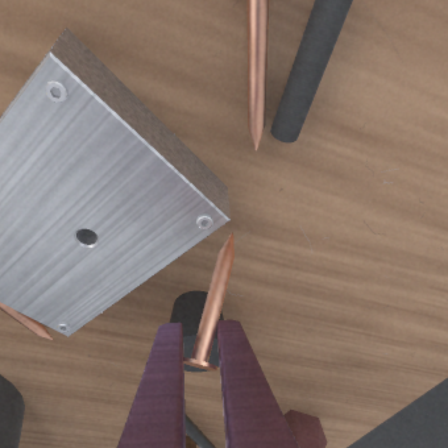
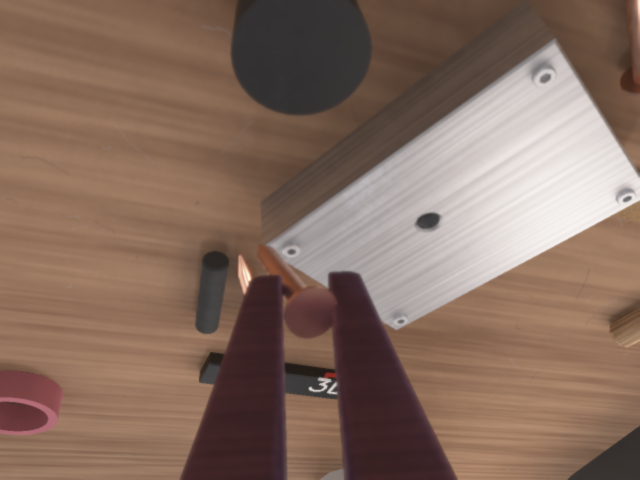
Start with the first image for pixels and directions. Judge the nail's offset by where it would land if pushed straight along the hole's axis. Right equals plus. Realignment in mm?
-43.8 mm

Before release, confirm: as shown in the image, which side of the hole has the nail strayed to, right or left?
Right

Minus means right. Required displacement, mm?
43.8 mm

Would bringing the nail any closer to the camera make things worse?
Yes

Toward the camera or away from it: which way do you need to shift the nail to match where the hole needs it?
Away

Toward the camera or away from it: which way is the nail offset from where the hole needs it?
Toward

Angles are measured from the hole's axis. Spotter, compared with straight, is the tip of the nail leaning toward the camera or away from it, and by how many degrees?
Toward the camera, 29°

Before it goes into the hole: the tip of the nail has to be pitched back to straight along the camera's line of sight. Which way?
Away from the lens

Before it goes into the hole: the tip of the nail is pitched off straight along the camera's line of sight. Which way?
Toward the lens

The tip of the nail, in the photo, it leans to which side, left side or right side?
right

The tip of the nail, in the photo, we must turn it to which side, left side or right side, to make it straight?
left
